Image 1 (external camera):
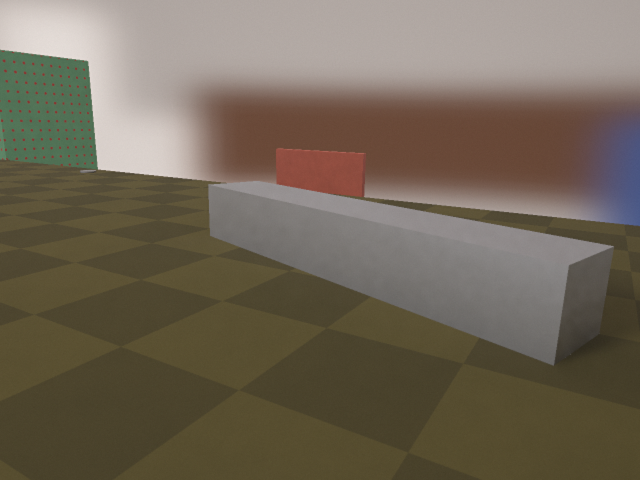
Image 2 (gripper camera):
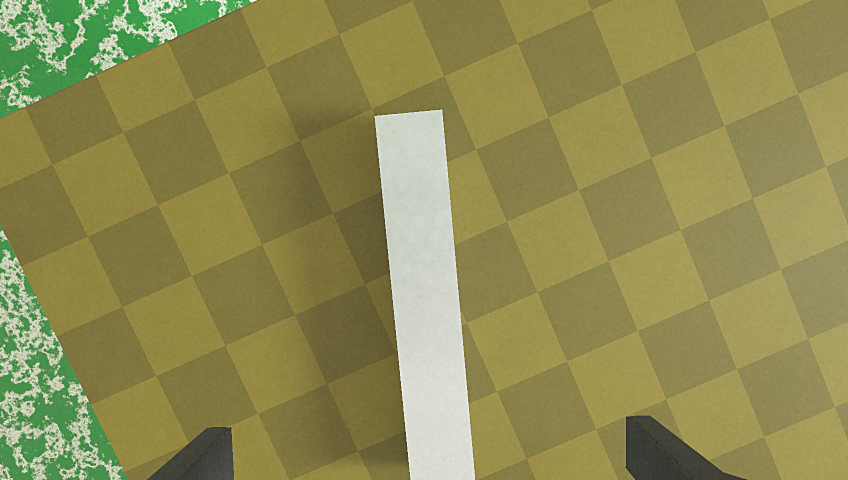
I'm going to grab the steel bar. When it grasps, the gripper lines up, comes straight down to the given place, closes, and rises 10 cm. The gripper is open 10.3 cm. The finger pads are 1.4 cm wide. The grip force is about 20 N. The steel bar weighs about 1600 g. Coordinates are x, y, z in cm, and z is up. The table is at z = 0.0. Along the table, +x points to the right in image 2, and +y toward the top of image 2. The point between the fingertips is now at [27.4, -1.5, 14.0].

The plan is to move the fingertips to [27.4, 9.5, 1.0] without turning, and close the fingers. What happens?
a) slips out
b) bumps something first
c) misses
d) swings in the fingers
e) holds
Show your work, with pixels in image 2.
Open fingertips: [333, 128] and [520, 123]
Their height above the table: 1.0 cm
Way in: clear.
The fingers overlap it by 2.0 cm from their tips.
Width at the pads: 3.3 cm
Once gripped, the pads press on it head-on.
Weight: about 1600 g
Center of mass: [426, 302], 9.8 cm horizontally from the middle of where it's gripped
That's more twist than the pads can resist.
Answer: d

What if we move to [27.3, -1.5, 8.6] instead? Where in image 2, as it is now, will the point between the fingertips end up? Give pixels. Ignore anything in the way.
[424, 371]

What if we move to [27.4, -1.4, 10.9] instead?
[427, 393]

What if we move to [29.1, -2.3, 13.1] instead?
[490, 458]
